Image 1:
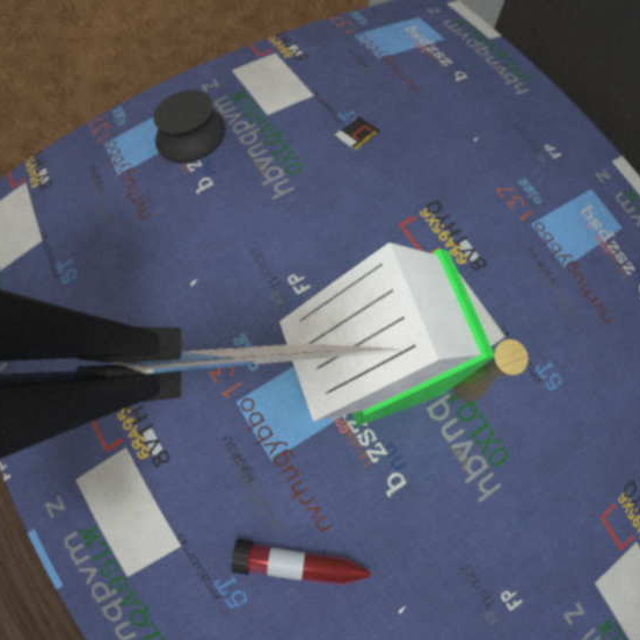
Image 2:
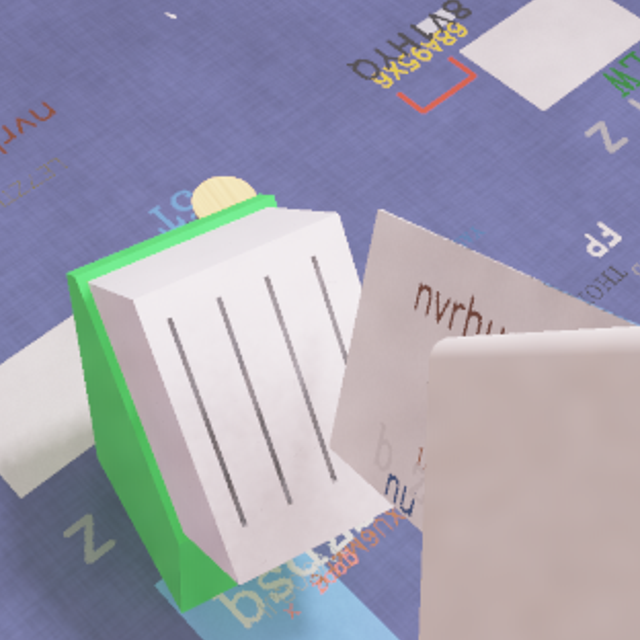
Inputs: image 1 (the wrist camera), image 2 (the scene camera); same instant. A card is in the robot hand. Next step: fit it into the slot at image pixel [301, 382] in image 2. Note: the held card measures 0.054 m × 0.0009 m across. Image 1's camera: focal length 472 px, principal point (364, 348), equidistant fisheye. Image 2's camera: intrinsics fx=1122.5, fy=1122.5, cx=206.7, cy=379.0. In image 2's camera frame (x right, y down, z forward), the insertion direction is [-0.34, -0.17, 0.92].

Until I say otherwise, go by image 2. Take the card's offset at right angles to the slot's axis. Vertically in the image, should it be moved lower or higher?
Lower
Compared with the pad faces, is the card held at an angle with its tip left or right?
left
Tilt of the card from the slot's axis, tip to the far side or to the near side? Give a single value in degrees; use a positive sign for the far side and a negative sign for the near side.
-4
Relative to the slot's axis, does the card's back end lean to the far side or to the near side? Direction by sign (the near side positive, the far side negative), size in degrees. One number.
-4
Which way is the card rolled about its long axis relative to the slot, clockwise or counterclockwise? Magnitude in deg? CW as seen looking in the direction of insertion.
26° clockwise
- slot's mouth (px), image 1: (357, 345)
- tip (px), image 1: (349, 346)
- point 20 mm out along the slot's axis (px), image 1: (326, 346)
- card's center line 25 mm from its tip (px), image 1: (295, 350)
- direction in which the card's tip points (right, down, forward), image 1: [0.74, -0.06, 0.67]
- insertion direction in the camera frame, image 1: [0.61, -0.03, 0.79]
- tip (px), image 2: (353, 332)
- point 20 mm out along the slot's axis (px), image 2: (339, 398)
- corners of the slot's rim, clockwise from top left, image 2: (264, 281), (270, 278), (336, 477), (331, 480)
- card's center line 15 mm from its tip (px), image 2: (387, 354)
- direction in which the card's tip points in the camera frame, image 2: [-0.34, -0.35, 0.87]
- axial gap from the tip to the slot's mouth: 24 mm
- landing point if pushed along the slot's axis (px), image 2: (307, 318)
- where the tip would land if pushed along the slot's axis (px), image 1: (385, 345)
